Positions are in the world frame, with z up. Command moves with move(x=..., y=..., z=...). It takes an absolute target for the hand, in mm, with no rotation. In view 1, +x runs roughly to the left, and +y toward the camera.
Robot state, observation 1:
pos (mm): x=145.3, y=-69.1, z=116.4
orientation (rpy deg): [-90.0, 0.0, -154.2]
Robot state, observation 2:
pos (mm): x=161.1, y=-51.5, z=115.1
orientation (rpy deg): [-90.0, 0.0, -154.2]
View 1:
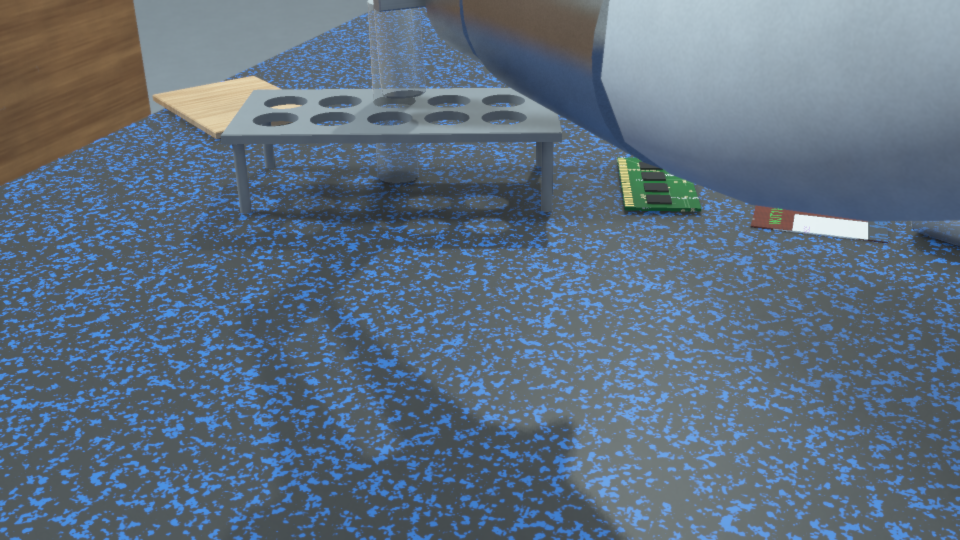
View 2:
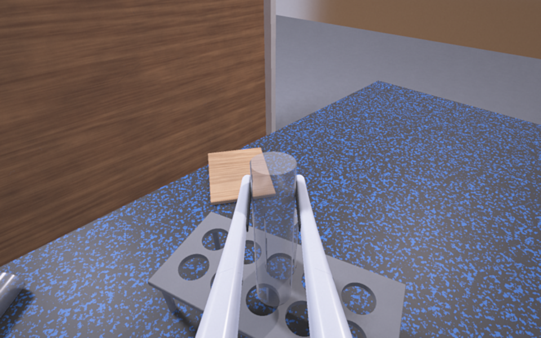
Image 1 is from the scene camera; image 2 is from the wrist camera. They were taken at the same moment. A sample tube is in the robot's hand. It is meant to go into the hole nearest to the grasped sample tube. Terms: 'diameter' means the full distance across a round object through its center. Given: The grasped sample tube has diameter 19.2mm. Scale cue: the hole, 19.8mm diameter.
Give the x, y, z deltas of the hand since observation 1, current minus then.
x=15.8, y=17.6, z=-1.3
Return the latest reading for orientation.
[-90.0, 0.0, -154.2]
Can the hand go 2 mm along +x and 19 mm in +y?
move(x=163.1, y=-32.5, z=115.1)
